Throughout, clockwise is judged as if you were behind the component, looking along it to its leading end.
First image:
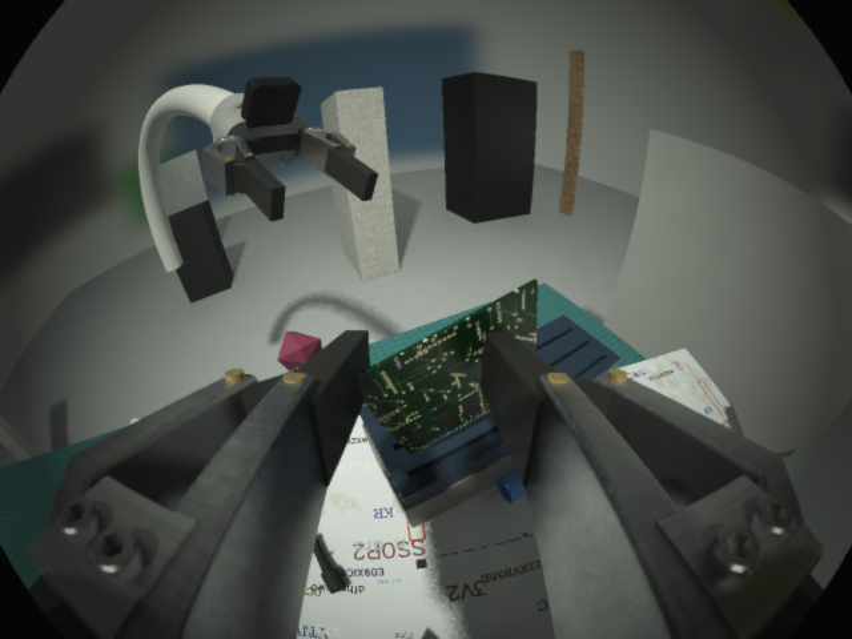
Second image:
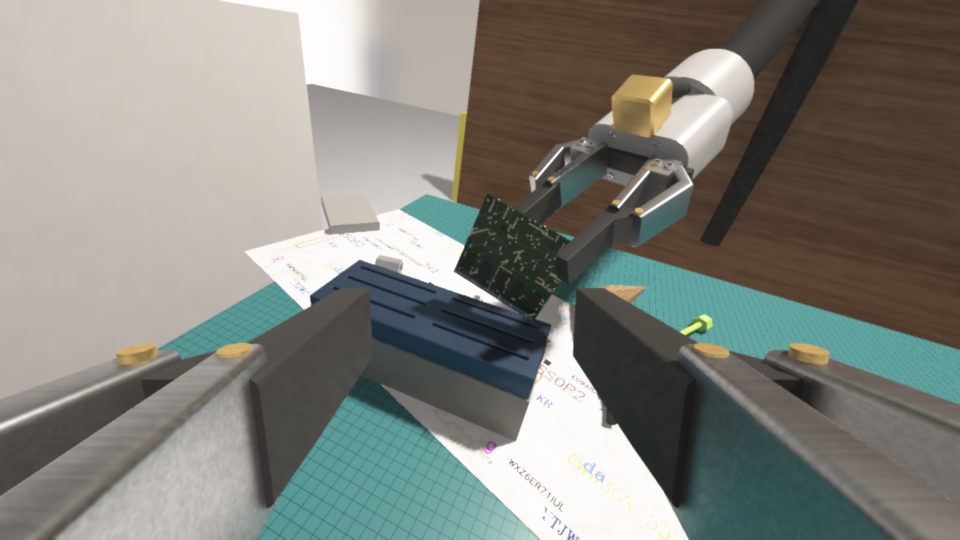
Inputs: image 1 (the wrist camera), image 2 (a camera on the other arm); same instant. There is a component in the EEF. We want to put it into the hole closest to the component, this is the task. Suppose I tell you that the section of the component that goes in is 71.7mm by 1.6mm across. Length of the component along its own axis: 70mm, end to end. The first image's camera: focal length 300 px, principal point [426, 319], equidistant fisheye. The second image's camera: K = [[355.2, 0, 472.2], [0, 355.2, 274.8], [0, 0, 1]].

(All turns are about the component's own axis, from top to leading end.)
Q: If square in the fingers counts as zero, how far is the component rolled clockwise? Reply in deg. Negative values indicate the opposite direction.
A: -25

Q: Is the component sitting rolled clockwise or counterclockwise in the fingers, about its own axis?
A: Counterclockwise
